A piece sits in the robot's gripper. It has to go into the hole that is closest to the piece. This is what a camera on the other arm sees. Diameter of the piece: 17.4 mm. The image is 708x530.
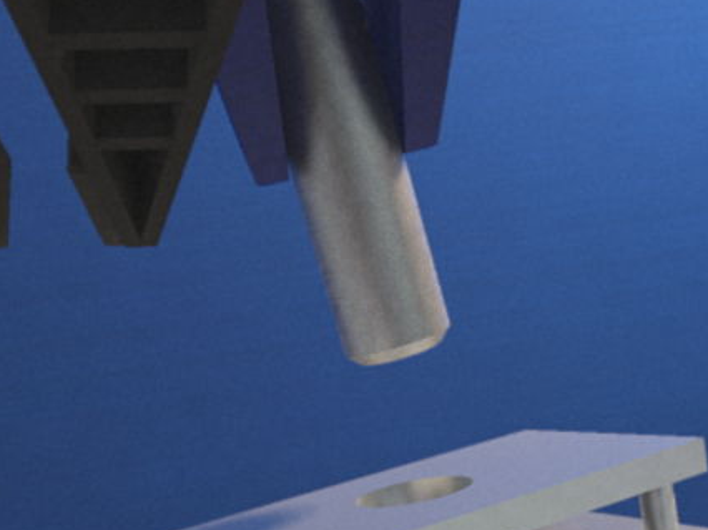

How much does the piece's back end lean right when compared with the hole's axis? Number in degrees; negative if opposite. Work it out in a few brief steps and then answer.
Tip at [400, 352]
50 mm back along its center line: [308, 30]
If it were straight, that would be at [339, 26]
The difference has a component of 31.4 px left
At about 6.66 px/mm, that's 31.4 / 6.66 = 4.7 mm
Its back end leans asin(4.7 / 50) = 5° that way, so its tip points right
So: -5
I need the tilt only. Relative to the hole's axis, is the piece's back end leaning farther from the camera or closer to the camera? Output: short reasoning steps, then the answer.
If it were straight, the piece would be seen about 86° from end-on
It's seen about 82° from end-on
Its back end leans 86 - 82 = 4° closer to the camera, so its tip points farther from the camera
So: closer
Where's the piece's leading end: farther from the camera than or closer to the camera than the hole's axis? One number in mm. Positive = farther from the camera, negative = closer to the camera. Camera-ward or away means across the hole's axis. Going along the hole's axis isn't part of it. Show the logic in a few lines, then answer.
Tip at [400, 352], hole at [414, 491]
Gap along the axis ≈ 19.7 mm
Pushed straight in, it lands at [422, 470]
Its miss has a component of 18.3 px farther from the camera
Scale that way ≈ 1.17 px/mm
Offset = 18.3 / 1.17 = 15.6 mm
So: +15.6
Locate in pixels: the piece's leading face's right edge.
[440, 340]
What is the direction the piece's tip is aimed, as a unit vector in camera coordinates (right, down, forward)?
[0.29, 0.92, 0.26]
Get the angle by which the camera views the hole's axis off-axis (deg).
79°
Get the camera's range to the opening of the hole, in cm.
17.1 cm
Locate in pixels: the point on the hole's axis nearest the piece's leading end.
[389, 362]
